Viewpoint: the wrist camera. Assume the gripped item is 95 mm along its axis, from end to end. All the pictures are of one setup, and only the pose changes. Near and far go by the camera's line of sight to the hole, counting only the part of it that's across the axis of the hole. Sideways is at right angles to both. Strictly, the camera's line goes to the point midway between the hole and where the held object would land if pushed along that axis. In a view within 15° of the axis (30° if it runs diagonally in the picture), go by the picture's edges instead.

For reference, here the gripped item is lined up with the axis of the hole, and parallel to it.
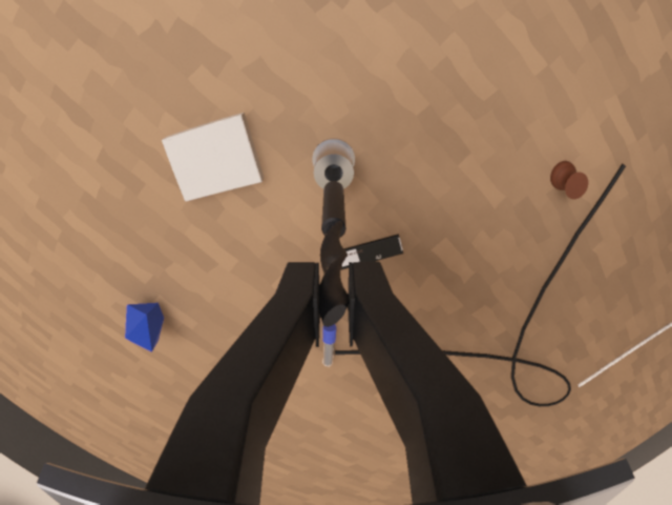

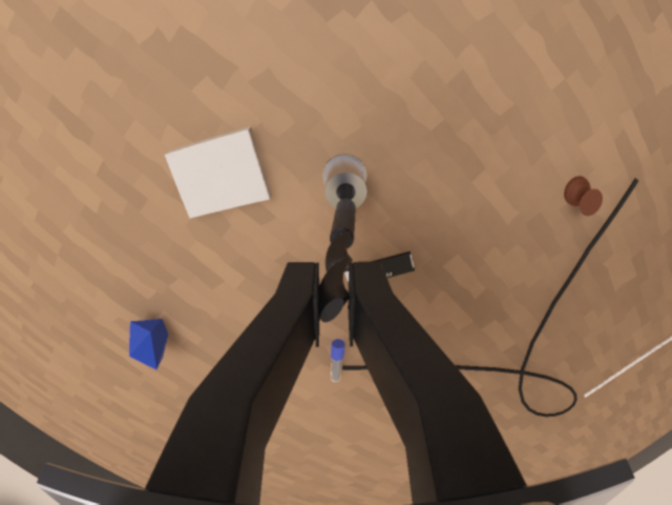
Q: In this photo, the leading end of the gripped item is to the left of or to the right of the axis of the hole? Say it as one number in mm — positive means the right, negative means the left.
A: -1
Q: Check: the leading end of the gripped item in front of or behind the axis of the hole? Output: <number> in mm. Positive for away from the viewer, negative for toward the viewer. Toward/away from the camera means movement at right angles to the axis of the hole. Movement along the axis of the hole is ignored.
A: 3
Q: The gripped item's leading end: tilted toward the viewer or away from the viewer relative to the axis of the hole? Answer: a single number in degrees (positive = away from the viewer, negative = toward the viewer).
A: 7.4
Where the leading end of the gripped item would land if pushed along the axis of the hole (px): (345, 197)

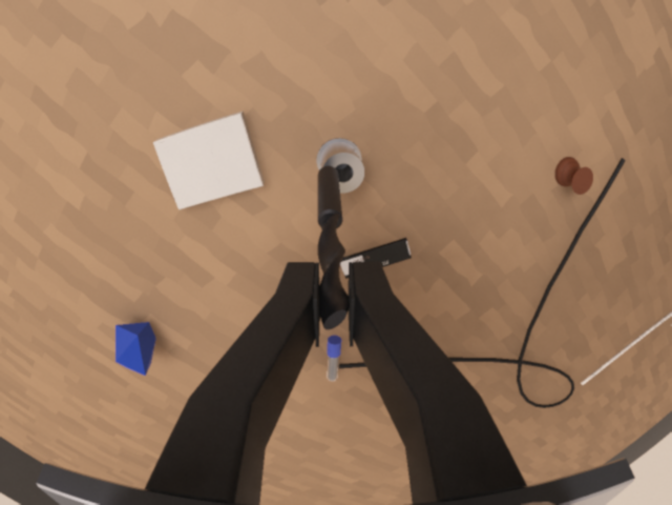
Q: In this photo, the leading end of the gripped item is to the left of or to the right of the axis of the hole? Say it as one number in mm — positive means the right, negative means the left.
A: -8
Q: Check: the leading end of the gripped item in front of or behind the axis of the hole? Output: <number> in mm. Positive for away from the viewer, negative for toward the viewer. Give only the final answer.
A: -6
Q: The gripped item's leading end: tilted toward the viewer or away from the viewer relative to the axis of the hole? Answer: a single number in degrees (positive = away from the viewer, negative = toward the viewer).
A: -7.6
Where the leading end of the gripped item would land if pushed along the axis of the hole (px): (326, 167)

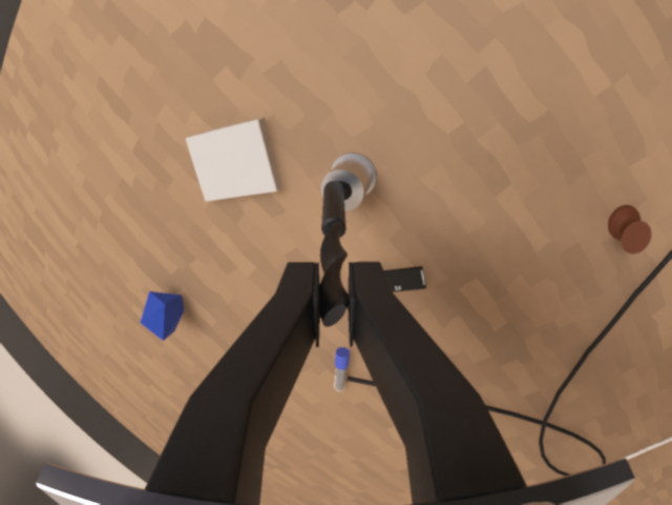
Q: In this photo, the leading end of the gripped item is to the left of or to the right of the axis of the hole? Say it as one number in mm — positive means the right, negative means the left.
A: -4
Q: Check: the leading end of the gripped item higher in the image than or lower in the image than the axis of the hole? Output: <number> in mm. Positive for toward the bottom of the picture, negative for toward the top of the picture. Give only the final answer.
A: -1
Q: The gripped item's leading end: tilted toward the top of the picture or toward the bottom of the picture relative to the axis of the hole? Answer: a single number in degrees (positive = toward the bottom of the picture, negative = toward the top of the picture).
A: -1.7
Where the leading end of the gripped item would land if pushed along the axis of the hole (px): (335, 187)

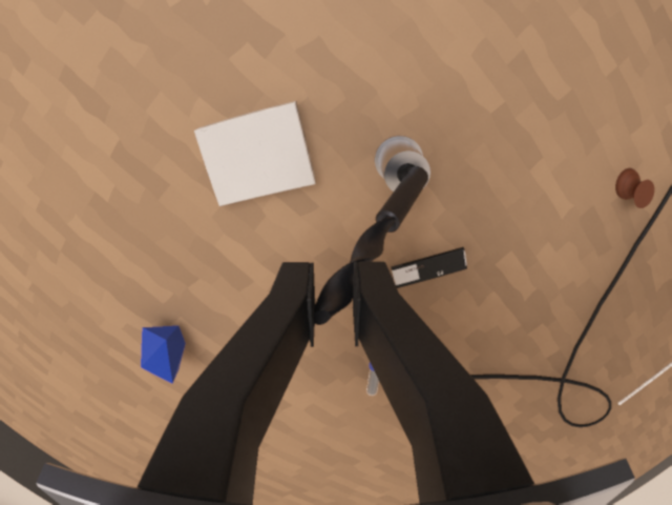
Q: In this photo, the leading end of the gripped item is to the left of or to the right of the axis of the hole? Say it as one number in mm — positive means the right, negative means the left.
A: 5
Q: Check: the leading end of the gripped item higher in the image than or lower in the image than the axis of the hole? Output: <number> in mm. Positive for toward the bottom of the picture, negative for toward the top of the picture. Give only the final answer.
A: 0
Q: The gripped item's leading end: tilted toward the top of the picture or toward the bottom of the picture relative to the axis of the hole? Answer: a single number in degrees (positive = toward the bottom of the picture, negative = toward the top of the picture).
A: -11.2
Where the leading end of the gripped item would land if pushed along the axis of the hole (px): (418, 173)

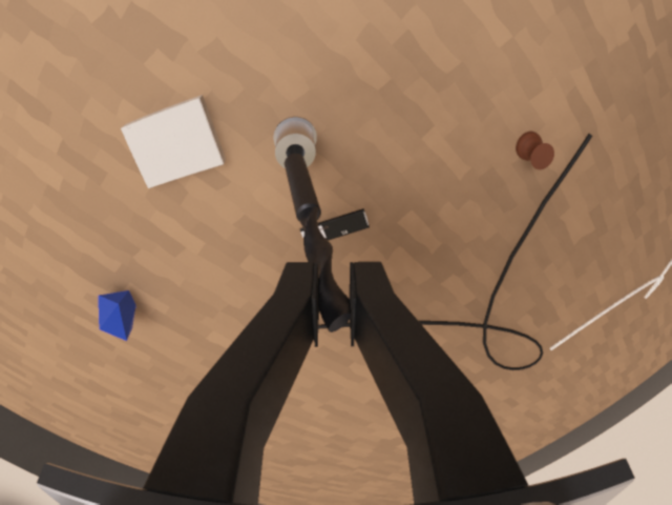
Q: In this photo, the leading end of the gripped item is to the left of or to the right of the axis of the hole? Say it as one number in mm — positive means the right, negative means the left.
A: -1
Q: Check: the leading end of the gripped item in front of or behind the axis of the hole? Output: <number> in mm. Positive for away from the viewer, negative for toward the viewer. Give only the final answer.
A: -7
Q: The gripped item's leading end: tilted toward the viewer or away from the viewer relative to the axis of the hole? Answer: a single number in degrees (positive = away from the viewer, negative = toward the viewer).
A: -6.6
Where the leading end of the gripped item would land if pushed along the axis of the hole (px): (294, 141)

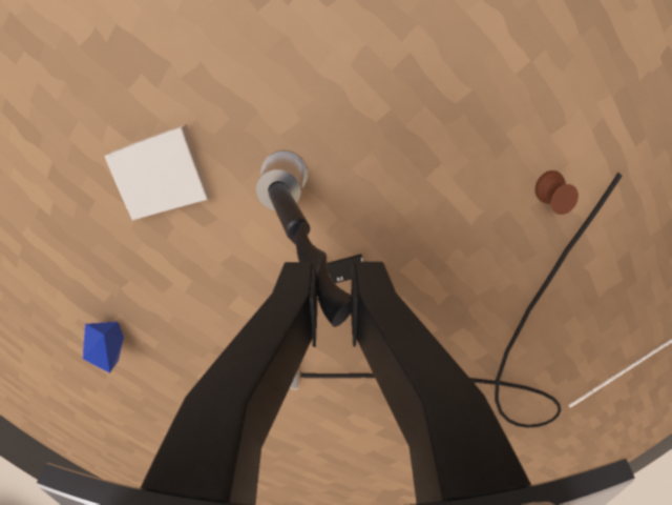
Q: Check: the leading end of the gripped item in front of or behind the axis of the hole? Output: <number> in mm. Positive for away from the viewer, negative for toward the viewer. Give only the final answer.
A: 0
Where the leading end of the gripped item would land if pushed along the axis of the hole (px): (278, 190)

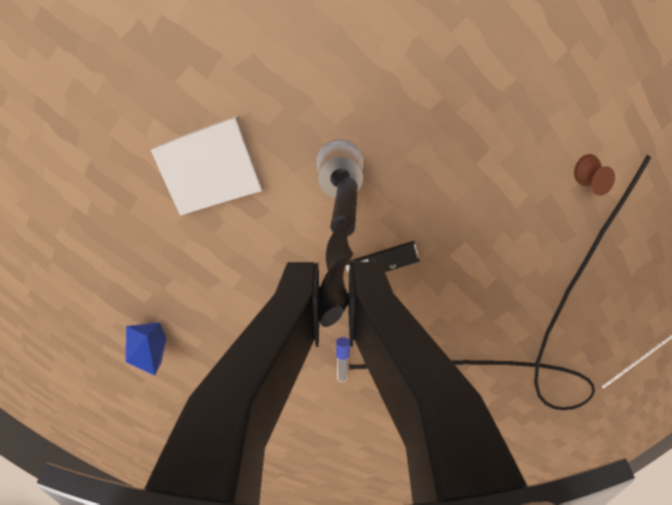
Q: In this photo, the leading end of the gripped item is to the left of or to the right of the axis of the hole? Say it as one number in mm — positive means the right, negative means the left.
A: 3
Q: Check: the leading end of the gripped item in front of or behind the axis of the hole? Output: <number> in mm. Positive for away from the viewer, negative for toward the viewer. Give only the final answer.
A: 3
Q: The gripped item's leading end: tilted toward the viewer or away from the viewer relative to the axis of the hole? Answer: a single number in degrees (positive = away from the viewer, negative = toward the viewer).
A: -1.2
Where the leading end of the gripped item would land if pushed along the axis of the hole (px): (347, 184)
